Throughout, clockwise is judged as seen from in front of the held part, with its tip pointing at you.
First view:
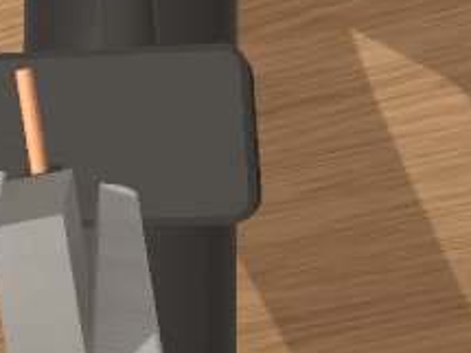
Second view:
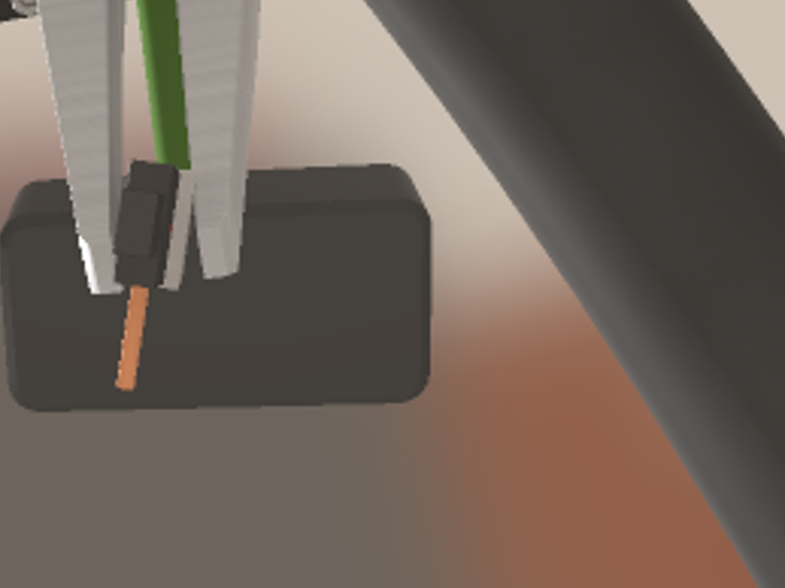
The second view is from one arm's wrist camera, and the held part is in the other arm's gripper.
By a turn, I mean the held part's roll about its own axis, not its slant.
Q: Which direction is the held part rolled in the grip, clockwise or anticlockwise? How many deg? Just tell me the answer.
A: Clockwise, 17°
